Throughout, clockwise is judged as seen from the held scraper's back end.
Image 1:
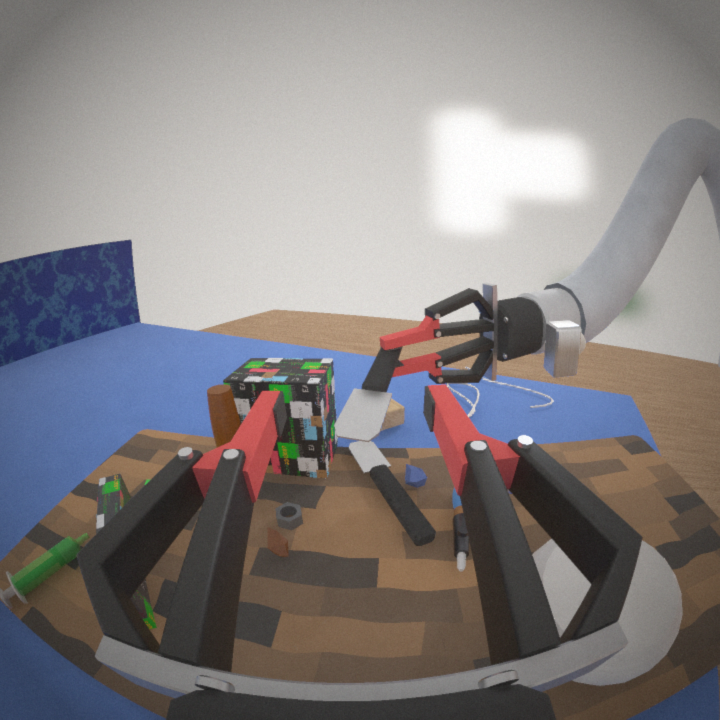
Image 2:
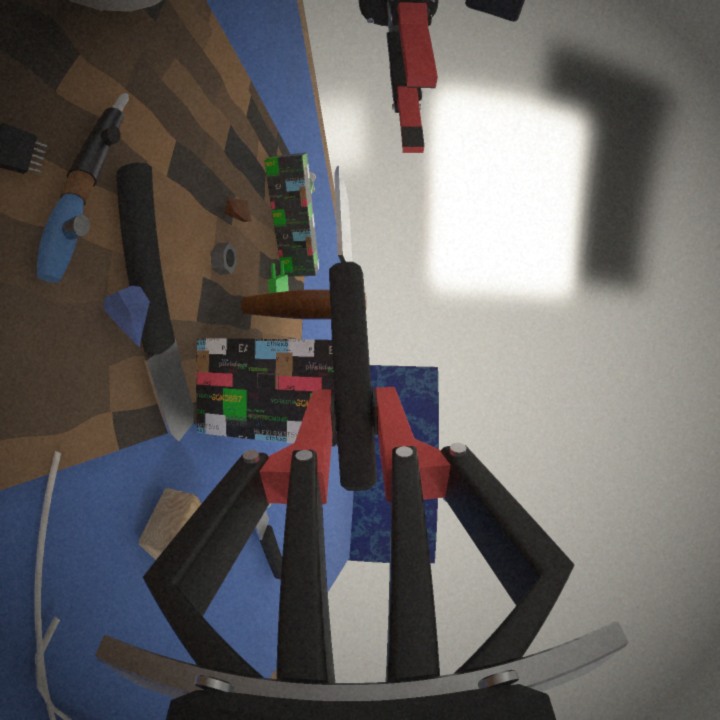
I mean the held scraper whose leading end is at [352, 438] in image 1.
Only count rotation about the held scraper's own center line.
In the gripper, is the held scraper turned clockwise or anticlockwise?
anticlockwise
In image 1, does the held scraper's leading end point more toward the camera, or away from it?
toward
